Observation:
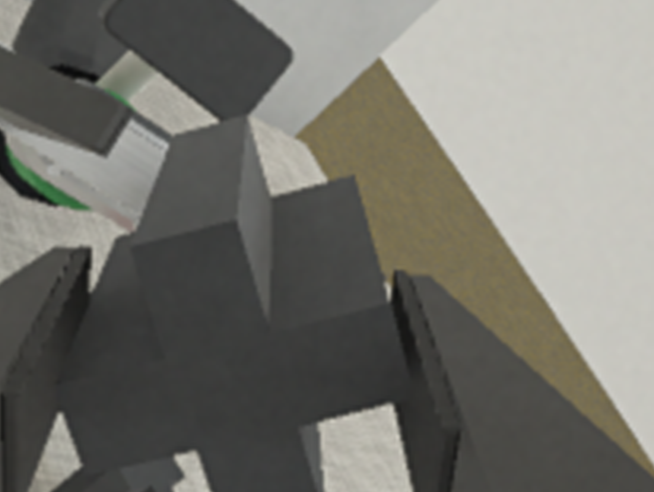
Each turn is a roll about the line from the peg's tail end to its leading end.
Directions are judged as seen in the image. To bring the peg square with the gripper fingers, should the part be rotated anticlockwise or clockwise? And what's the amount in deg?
Clockwise, 20°
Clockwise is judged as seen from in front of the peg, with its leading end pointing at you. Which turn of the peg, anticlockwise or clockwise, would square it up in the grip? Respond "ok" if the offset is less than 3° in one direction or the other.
Anticlockwise
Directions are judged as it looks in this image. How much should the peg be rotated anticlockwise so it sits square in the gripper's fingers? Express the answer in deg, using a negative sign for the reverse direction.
-20
